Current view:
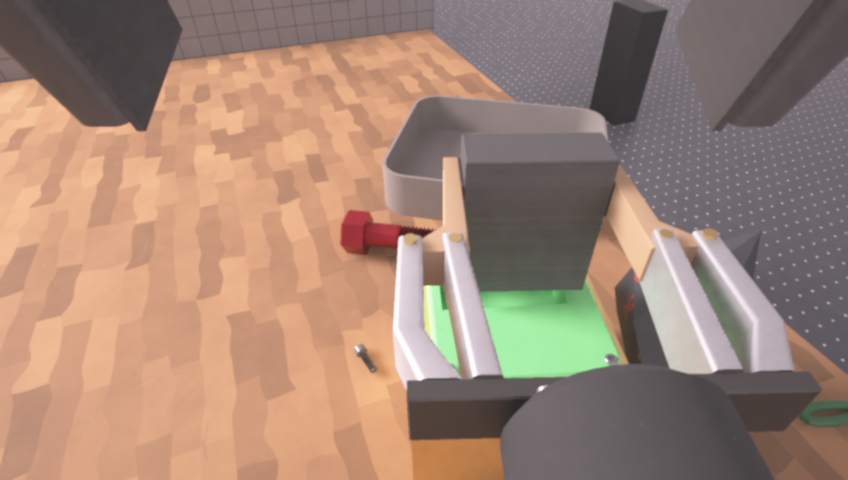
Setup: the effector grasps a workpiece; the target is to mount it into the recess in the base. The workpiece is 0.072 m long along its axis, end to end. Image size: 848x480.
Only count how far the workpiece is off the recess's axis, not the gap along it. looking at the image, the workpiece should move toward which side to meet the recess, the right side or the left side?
the left side
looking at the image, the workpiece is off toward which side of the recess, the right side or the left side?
the right side
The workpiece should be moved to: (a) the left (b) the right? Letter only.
a
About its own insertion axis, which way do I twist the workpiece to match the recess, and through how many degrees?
Counterclockwise, through 3 degrees.
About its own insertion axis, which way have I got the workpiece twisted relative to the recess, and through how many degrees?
Clockwise, through 3 degrees.
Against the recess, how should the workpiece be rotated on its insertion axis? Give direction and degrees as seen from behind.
Anticlockwise 3°
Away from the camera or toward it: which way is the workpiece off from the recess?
away
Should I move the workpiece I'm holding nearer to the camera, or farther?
I should move it nearer.
